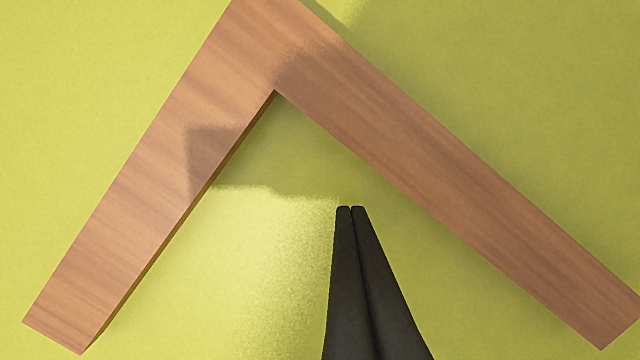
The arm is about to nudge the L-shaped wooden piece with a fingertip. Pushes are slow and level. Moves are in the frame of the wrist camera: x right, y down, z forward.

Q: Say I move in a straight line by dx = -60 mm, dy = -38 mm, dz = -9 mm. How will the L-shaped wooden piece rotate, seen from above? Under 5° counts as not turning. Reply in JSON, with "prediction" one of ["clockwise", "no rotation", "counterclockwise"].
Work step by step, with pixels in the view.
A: The push goes from (349, 212) to (148, 88).
In the view, it goes mostly left.
The center of mass is at (322, 193).
The push's line passes through the center of mass.
Pushing left, through the center of mass, slides it with almost no turn.
Answer: {"prediction": "no rotation"}
